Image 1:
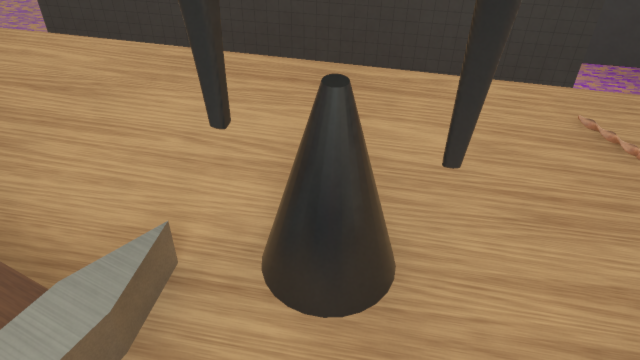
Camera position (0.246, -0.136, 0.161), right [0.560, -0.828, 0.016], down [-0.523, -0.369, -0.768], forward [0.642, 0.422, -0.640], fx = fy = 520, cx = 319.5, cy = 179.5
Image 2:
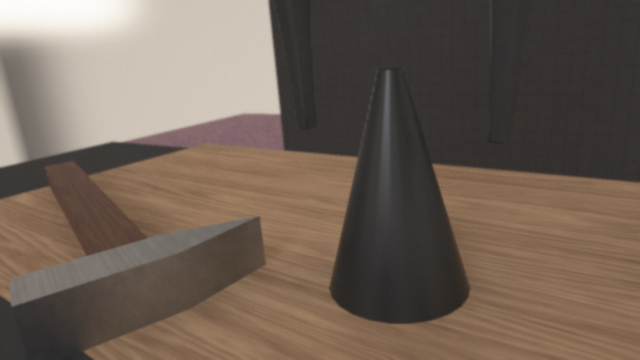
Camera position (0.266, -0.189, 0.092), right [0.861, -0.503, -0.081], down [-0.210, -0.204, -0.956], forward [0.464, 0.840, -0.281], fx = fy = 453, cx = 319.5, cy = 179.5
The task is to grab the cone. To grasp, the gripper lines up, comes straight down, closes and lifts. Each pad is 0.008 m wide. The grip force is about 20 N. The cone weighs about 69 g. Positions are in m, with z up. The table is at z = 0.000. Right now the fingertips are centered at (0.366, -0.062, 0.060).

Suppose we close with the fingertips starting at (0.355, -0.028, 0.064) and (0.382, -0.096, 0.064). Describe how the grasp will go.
It's held firmly, and lifts cleanly.
